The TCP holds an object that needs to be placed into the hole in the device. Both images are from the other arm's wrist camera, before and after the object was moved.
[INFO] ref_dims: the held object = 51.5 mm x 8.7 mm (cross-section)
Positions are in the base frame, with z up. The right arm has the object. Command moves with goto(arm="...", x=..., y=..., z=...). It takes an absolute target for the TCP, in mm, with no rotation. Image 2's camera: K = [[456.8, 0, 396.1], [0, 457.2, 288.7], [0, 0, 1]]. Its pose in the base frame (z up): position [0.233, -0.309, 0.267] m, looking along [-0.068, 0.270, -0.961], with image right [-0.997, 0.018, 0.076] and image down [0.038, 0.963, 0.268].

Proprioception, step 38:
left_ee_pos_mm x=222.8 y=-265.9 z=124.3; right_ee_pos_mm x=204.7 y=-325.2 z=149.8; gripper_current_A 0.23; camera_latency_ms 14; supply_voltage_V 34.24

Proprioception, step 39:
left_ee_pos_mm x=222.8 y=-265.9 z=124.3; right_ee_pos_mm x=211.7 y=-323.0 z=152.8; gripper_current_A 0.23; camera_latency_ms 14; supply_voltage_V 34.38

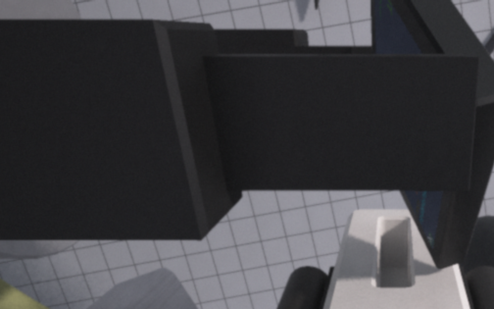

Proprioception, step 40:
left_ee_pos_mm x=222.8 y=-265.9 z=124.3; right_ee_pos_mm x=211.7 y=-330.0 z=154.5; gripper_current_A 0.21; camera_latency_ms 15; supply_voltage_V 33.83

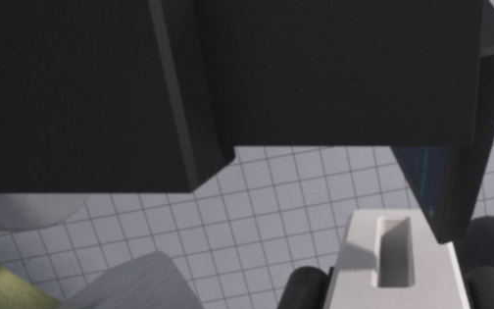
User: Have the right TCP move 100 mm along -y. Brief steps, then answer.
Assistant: Now at x=211.7 y=-330.0 z=154.5
Move by x=0.0 y=-100.0 z=0.0
x: 211.7 + 0.0 = 211.7
y: -330.0 - 100.0 = -430.0
z: 154.5 + 0.0 = 154.5
=> goto(arm="right", x=211.7, y=-430.0, z=154.5)
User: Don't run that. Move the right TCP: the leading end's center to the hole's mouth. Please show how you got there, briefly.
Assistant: Now at x=211.7 y=-330.0 z=154.5
Move by x=6.7 y=22.6 z=-6.2
x: 211.7 + 6.7 = 218.4
y: -330.0 + 22.6 = -307.4
z: 154.5 - 6.2 = 148.3
=> goto(arm="right", x=218.4, y=-307.4, z=148.3)
